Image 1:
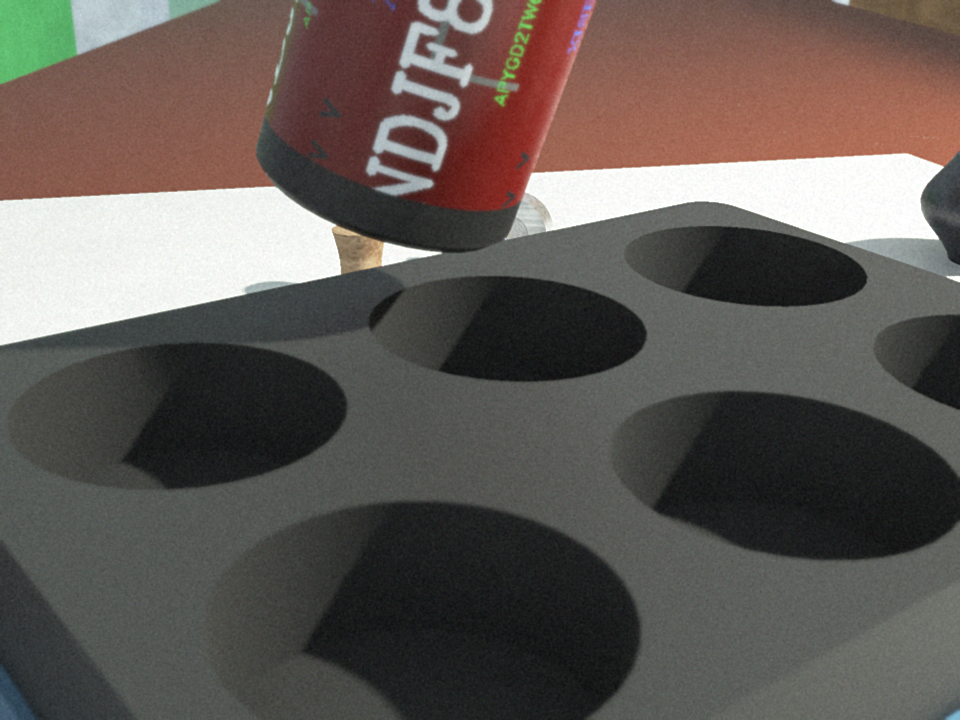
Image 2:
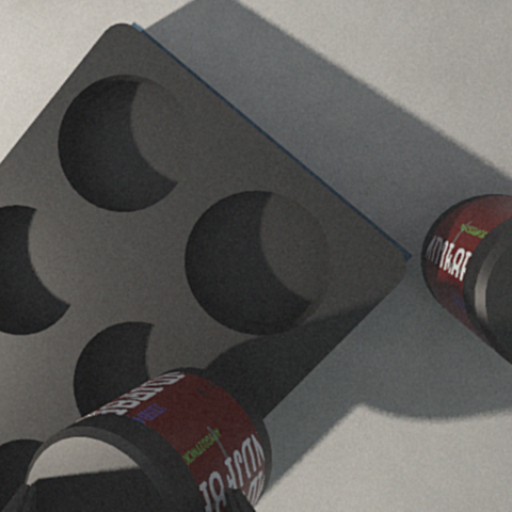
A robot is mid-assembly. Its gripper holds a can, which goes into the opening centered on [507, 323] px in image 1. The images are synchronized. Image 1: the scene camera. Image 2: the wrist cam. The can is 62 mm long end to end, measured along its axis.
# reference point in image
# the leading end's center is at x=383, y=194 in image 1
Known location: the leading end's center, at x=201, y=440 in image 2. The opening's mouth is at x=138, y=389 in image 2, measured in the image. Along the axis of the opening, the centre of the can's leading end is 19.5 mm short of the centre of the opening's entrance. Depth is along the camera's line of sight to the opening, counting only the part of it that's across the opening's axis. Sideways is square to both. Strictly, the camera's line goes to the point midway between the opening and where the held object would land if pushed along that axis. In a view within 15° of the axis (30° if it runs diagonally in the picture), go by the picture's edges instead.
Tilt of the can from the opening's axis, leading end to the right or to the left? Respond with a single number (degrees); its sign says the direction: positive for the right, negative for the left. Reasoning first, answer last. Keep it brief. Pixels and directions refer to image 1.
Leading end at x=383, y=194
30 mm back along its center line: x=432, y=40
If it were straight, that would be at x=384, y=29
The difference has a component of 47.9 px to the right
At about 5.71 px/mm, that's 47.9 / 5.71 = 8.4 mm
Its tail end leans asin(8.4 / 30) = 16° that way, so its leading end points to the left
=> -16
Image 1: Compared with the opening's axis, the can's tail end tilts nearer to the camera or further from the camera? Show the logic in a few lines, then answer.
If it were straight, the can would be seen about 74° from end-on
It's seen about 70° from end-on
Its tail end leans 74 - 70 = 4° nearer to the camera, so its leading end points further from the camera
=> nearer
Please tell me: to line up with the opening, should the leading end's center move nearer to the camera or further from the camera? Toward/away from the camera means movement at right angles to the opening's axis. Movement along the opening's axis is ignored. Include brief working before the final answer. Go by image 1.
Image 1: leading end at x=383, y=194, opening at x=507, y=323
Image 2: leading end at x=201, y=440, opening at x=138, y=389
Let g be the gap along the axis, d the offset away from image 1's camera, and s the offset to the right in image 1
s ≈ -23.6 mm
In image 1 it looks 22.6 mm out along the axis: 0.93 g + 0.38 d + 0.02 s = 22.6
In image 2 it looks 25.9 mm across the axis (right is positive): 0.72 d - 0.69 s = 25.9
Solving: g = 19.4 mm, d = 13.4 mm
=> nearer
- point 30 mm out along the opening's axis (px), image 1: x=516, y=162
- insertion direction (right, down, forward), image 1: [-0.04, 0.91, 0.40]
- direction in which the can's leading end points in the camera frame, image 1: [-0.32, 0.84, 0.43]
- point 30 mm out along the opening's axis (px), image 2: x=116, y=419
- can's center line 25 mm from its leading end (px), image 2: x=166, y=470
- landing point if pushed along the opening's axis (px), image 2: x=208, y=418
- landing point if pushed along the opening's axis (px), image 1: x=382, y=293
